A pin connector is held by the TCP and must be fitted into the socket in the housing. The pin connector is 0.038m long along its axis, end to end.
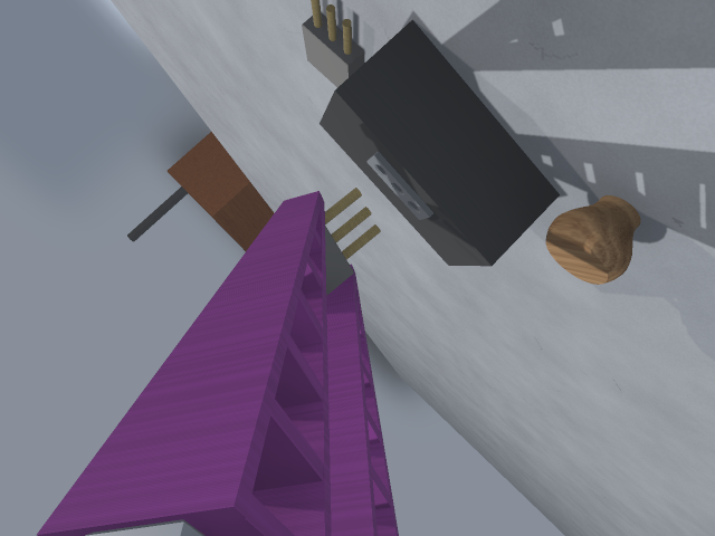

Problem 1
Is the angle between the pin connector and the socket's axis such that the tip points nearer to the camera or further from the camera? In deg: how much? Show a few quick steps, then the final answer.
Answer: Tip at (368, 210)
10 mm back along its center line: (344, 229)
If it were straight, that would be at (346, 232)
The difference has a component of 0.2 px nearer to the camera
At about 0.55 px/mm, that's 0.2 / 0.55 = 0.4 mm
Its rear end leans asin(0.4 / 10) = 2° that way, so its tip points further from the camera
Answer: 2 deg further
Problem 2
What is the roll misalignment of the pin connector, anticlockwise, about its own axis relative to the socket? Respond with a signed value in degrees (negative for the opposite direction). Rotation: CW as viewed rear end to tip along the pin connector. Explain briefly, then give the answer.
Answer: Across its tip, its midline runs from (356, 188) to (379, 231)
Matched to the socket, that would run from (350, 186) to (386, 233)
So it's rolled about 33° clockwise
Answer: -33
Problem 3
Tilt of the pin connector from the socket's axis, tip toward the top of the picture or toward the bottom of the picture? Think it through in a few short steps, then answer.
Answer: Tip at (368, 210)
10 mm back along its center line: (344, 229)
If it were straight, that would be at (346, 232)
The difference has a component of 2.8 px toward the top of the picture
At about 3.17 px/mm, that's 2.8 / 3.17 = 0.9 mm
Its rear end leans asin(0.9 / 10) = 5° that way, so its tip points toward the bottom of the picture
Answer: Down
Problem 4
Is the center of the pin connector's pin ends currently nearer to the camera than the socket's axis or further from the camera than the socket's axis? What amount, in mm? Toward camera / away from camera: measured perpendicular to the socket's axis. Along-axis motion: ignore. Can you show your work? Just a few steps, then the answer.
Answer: Tip at (368, 210), socket at (397, 189)
Gap along the axis ≈ 12.4 mm
Pushed straight in, it lands at (395, 184)
Its miss has a component of 1.6 px nearer to the camera
Scale that way ≈ 0.94 px/mm
Offset = 1.6 / 0.94 = 1.7 mm
Answer: 1.7 mm nearer
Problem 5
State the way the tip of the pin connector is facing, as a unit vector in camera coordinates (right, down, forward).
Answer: [0.76, -0.63, 0.17]
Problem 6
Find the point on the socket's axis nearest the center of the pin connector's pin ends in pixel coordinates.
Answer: (370, 214)
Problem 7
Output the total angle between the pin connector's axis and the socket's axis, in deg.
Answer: 5
